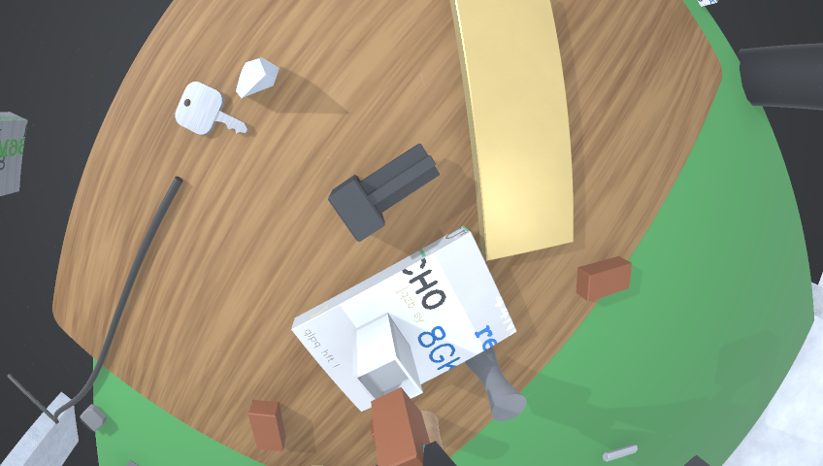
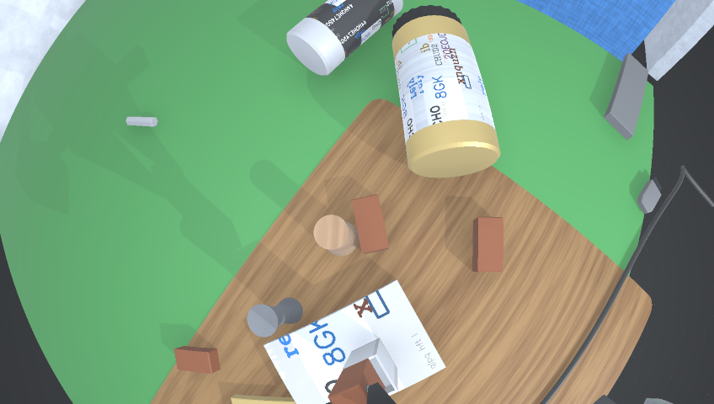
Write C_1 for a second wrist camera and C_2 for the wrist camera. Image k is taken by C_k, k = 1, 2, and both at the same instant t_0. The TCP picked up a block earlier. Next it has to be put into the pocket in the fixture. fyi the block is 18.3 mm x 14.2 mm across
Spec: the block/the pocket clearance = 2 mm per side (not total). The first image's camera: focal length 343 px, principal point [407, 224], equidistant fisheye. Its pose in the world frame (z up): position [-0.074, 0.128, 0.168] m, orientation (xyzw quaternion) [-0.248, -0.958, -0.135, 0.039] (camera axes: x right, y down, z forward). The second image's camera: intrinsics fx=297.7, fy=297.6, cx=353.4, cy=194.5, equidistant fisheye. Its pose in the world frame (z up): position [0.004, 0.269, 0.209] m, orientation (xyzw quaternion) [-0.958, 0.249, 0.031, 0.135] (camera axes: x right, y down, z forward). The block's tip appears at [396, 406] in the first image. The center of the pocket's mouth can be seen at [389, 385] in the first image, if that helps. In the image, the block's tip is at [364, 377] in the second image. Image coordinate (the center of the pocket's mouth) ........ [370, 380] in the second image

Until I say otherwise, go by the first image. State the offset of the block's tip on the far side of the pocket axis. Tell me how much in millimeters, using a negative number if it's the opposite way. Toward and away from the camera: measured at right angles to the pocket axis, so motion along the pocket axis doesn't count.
5.2
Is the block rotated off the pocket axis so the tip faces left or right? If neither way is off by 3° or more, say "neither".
neither
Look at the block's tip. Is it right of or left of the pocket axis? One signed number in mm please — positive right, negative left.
1.7
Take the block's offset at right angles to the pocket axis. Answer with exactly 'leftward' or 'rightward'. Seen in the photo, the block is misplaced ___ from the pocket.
rightward
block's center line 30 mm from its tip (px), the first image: [407, 460]
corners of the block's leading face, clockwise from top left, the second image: [345, 369], [367, 359], [383, 385], [361, 395]
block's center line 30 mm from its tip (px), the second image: [356, 402]
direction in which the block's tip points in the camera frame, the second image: [0.14, 0.23, 0.96]
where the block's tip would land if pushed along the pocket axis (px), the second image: [365, 372]
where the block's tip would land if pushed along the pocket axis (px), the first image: [394, 393]
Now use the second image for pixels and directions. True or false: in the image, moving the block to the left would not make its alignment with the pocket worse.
False
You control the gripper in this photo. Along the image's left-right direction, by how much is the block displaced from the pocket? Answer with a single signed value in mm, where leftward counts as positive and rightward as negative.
+3.2 mm
